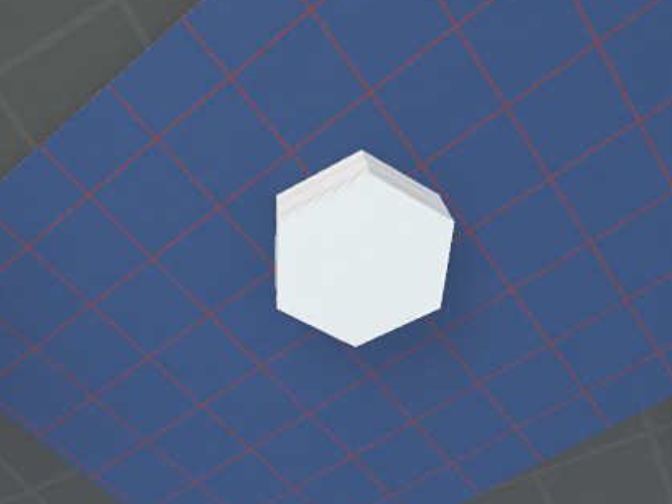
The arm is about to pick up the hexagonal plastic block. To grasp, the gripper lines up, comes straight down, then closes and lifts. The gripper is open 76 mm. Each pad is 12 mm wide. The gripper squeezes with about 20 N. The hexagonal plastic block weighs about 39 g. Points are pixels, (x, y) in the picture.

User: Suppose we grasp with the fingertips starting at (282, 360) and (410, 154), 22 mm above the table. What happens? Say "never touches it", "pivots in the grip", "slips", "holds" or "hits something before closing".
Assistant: never touches it
